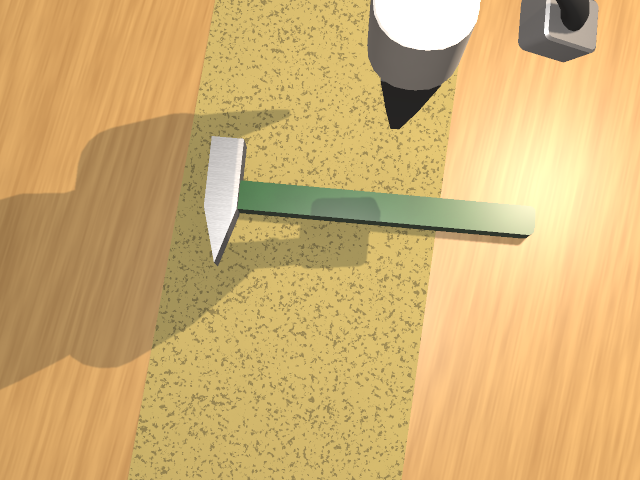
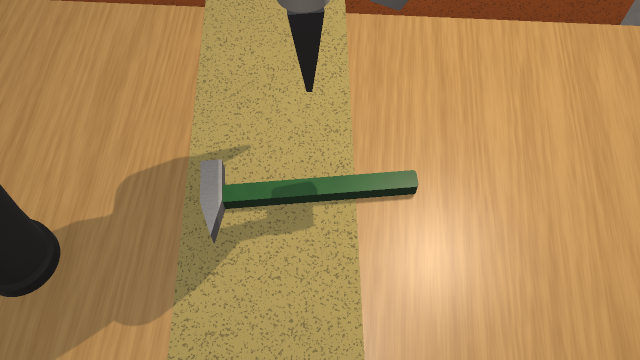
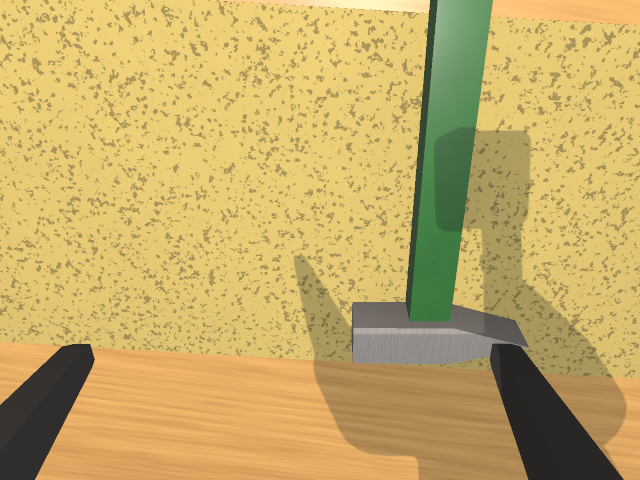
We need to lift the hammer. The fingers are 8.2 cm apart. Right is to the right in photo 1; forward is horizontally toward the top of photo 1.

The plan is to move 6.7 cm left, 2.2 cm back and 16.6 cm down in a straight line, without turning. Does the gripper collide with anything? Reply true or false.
true
